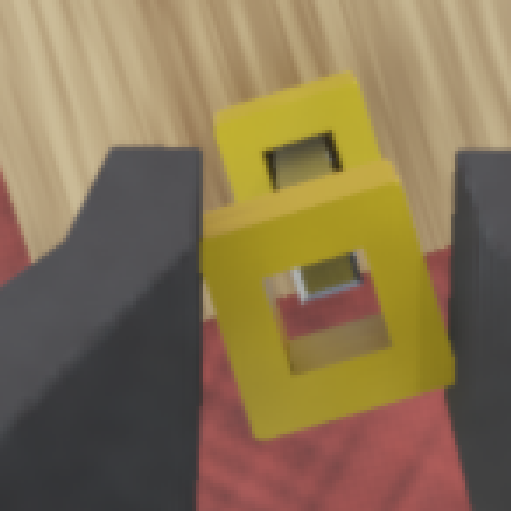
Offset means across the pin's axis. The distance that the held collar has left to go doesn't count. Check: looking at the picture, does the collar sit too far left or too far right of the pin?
Too far left
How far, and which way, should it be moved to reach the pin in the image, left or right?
0.6 mm right
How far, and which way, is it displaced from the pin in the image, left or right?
0.6 mm left
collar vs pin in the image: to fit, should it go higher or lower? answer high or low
low
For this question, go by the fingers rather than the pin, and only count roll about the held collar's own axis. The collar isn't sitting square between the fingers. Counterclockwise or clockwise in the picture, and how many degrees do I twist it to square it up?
Clockwise, 18°
